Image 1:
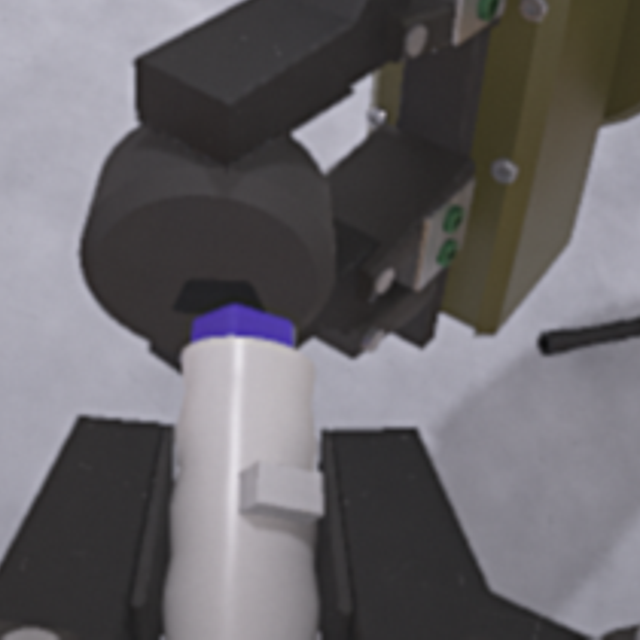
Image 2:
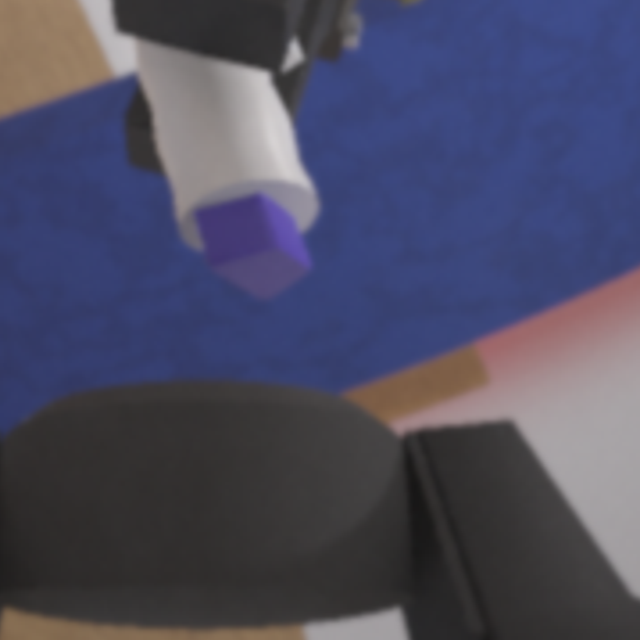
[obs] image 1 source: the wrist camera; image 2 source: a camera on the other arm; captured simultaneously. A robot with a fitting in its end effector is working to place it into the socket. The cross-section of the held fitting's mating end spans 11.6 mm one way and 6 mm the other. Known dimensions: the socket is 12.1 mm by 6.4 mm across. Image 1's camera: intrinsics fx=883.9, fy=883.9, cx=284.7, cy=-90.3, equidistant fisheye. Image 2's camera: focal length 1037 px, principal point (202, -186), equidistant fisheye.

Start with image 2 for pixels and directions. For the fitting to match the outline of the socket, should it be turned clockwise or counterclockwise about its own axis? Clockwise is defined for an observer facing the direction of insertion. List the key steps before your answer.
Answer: Across its tip, its midline runs from (238, 285) to (296, 259)
Matched to the socket, that would run from (234, 280) to (298, 264)
So it's rolled about 28° clockwise
=> Counterclockwise
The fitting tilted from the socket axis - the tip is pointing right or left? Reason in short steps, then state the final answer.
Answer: Tip at (267, 272)
20 mm back along its center line: (209, 90)
If it were straight, that would be at (259, 84)
The difference has a component of 50.0 px left
At about 10.39 px/mm, that's 50.0 / 10.39 = 4.8 mm
Its rear end leans asin(4.8 / 20) = 14° that way, so its tip points right
=> Right
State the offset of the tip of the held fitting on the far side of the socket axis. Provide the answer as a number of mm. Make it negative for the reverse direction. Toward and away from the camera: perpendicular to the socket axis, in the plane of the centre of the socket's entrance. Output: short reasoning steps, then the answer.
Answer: Image 2: tip at (267, 272), socket at (171, 425)
Image 1: tip at (250, 324), socket at (218, 297)
Let g be the gap along the axis, d the offset away from image 2's camera, and s the offset to the right in image 2
s ≈ 8.1 mm
In image 2 it looks 13.4 mm out along the axis: 0.96 g - 0.28 d + 0.01 s = 13.4
In image 1 it looks 3.7 mm across the axis (right is positive): -1.0 d - 0.03 s = 3.7
Solving: g = 12.7 mm, d = -3.9 mm
=> -3.9
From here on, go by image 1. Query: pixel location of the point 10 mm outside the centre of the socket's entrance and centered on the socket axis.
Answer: (214, 353)
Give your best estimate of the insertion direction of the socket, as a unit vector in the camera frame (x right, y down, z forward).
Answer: [-0.01, -0.32, 0.95]
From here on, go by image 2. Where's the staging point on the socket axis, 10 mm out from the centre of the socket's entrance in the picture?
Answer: (172, 318)
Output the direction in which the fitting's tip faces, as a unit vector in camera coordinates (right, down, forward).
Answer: [0.24, 0.62, -0.75]
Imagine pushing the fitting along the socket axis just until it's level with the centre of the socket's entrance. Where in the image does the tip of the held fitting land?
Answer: (272, 410)
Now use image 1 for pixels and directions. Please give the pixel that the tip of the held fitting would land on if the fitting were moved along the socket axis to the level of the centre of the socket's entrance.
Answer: (253, 252)
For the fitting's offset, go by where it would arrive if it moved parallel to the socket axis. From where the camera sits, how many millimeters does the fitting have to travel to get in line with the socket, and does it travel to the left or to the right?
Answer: 3.9 mm, to the left
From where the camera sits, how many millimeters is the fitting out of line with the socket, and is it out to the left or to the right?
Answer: 3.9 mm, to the right
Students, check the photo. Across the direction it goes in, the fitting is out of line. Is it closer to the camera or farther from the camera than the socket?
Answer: Closer
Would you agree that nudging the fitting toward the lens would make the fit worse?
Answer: Yes
